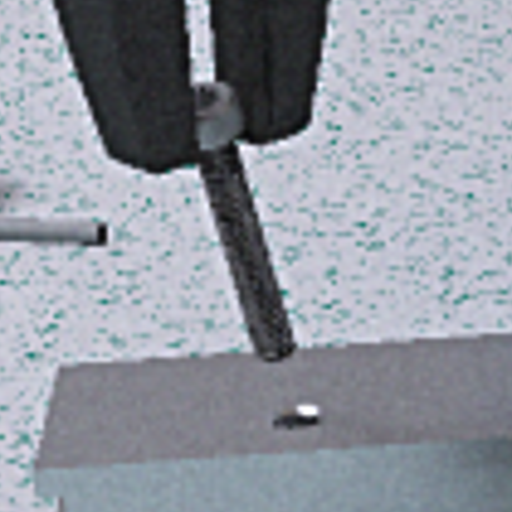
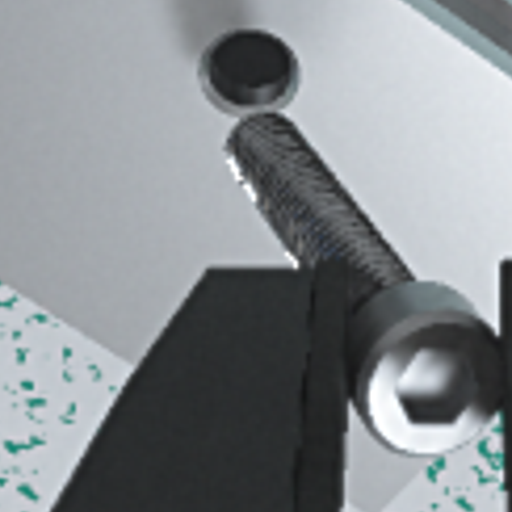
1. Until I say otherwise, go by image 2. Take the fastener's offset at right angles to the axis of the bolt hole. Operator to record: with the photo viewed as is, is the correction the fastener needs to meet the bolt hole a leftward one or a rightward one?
Leftward
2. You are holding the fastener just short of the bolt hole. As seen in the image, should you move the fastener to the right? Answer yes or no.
No
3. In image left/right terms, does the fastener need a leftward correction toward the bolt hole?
Yes
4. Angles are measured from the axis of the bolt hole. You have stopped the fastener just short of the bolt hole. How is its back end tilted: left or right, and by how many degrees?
Right, 16°
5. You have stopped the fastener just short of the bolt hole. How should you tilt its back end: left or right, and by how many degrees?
Left, 16°
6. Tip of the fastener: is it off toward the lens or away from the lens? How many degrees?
Away from the lens, 12°
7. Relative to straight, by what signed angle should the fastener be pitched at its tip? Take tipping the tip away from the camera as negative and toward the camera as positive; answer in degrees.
+12°
